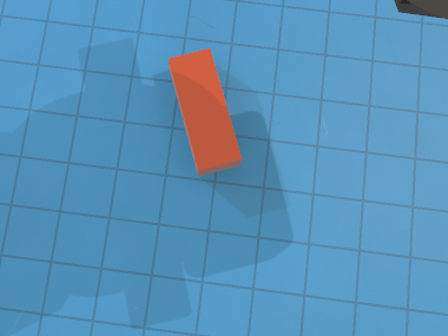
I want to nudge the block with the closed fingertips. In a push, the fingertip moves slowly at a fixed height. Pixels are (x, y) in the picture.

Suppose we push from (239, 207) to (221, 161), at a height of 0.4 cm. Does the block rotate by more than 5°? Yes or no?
No

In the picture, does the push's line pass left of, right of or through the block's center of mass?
Through it

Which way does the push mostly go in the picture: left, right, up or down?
up
